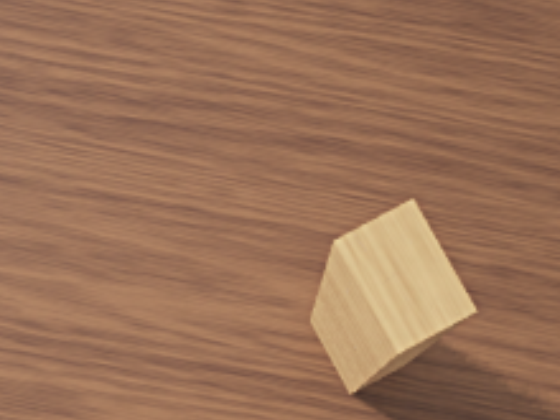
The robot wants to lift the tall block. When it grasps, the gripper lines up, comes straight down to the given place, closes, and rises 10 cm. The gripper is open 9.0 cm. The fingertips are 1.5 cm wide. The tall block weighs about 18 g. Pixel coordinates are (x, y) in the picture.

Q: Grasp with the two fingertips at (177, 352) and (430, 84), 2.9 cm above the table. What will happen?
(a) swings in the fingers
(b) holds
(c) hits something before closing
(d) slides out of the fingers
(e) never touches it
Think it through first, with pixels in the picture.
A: Way in: clear.
Between the pads: nothing. They close 0.8 cm to the side of it.
Answer: e
